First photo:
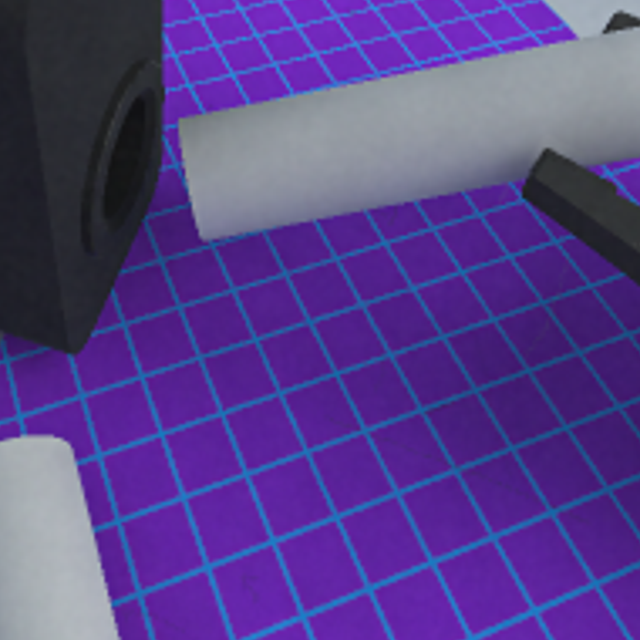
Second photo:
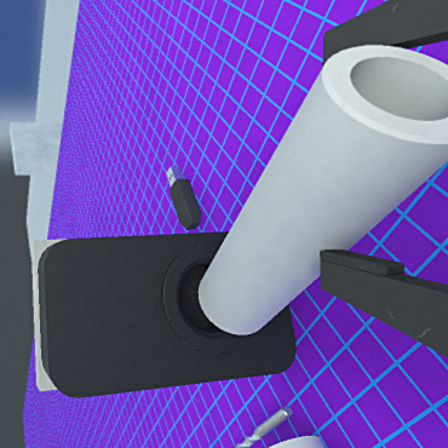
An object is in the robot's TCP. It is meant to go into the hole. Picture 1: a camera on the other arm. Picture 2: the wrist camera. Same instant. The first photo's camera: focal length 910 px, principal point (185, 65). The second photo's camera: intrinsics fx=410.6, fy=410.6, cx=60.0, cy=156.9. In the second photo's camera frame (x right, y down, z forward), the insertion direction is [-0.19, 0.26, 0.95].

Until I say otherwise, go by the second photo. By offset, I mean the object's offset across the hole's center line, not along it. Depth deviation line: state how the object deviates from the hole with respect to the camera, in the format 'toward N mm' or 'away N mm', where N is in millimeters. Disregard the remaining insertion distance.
away 1.0 mm

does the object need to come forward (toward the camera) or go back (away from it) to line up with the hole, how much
forward, 1.0 mm

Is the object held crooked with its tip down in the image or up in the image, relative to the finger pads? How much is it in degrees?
39° down

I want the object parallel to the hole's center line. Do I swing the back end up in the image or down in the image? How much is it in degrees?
22° down

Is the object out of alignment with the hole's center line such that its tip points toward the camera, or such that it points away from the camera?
away

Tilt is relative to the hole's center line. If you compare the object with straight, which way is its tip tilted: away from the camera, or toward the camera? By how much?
Away from the camera, 16 degrees

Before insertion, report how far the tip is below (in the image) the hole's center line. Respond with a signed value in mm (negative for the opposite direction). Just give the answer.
-0.1
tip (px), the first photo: (191, 179)
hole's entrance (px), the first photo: (131, 160)
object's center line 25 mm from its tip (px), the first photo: (309, 156)
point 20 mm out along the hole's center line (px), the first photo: (222, 184)
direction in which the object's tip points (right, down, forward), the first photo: [-0.98, 0.20, 0.05]
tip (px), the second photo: (233, 299)
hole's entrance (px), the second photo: (212, 297)
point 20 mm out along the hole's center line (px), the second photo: (241, 300)
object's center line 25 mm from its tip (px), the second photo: (254, 272)
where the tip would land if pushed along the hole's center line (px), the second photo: (214, 297)
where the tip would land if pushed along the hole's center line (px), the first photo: (131, 163)

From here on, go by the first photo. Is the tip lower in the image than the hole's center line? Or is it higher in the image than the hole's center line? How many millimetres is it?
0.6 mm lower

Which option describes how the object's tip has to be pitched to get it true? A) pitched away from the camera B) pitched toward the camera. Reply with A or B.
A

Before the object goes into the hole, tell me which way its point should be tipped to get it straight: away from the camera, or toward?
Away
